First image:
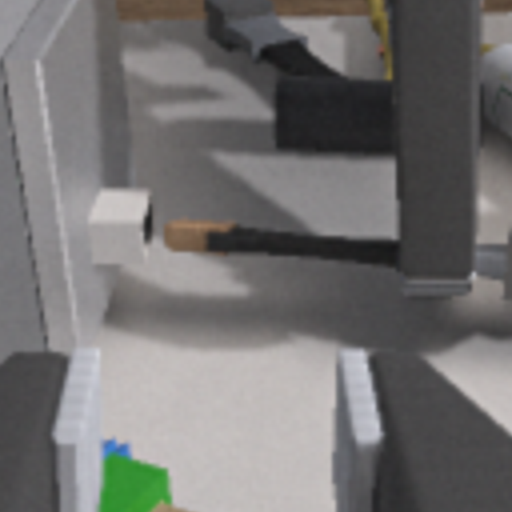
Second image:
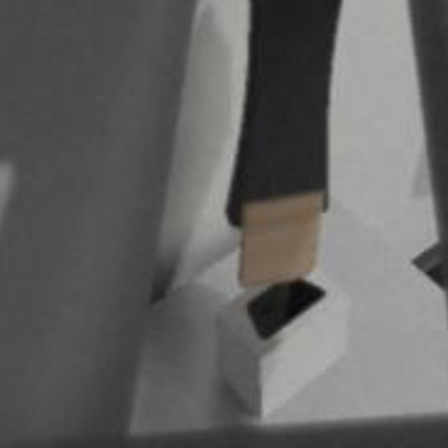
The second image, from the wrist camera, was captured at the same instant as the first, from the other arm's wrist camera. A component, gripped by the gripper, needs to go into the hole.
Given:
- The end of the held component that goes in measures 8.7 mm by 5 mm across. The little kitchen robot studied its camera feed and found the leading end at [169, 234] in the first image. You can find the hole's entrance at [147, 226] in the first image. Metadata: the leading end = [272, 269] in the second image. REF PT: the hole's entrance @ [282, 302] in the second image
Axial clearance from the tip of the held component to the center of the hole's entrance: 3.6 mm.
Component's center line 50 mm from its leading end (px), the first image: [457, 258]
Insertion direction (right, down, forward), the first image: [-1.00, 0.00, 0.00]
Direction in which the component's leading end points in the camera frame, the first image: [-0.99, -0.08, 0.09]
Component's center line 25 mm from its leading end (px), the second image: [290, 66]
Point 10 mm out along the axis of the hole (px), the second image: [282, 232]
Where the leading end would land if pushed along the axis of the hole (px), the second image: [272, 293]
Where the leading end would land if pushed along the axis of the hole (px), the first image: [148, 234]

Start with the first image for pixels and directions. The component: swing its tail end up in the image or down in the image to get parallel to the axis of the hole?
Up

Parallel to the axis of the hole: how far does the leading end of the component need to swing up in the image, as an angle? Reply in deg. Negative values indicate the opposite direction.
-5

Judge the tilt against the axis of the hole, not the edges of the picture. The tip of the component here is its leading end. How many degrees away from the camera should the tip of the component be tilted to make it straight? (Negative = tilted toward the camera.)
-5°

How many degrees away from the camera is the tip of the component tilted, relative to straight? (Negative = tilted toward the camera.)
5°

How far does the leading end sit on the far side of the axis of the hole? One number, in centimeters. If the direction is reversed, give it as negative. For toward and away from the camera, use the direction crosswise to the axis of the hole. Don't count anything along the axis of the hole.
0.1

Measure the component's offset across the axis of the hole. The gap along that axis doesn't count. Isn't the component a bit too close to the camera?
No

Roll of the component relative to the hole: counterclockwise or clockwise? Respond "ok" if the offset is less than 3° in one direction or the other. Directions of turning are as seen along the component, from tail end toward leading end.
Clockwise

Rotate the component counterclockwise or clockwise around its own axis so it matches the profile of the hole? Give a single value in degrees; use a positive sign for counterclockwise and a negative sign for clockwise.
23

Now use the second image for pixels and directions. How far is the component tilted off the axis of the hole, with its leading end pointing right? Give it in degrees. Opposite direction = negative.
-4

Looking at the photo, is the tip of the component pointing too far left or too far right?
It's pointing too far left.
